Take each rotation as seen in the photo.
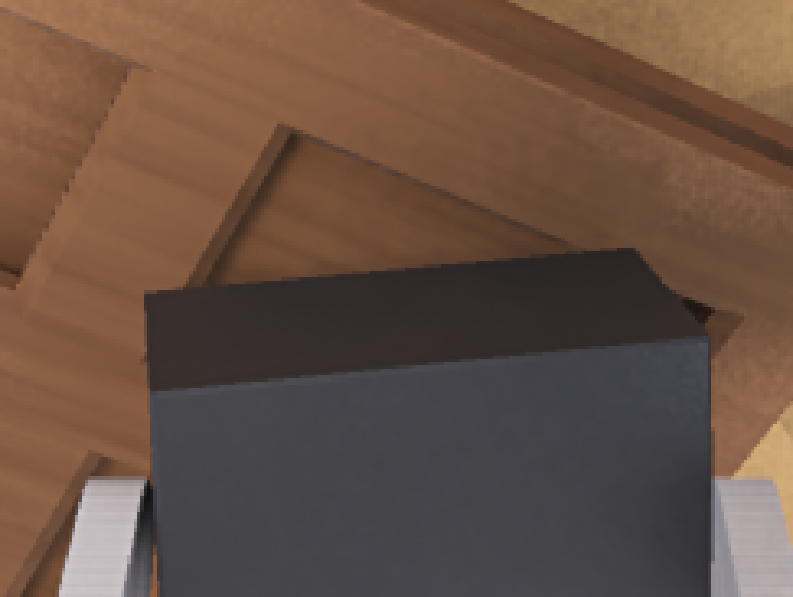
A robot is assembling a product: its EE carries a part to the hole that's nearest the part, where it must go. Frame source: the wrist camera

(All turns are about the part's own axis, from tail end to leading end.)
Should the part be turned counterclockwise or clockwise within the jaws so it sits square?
clockwise
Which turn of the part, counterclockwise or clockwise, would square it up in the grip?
clockwise
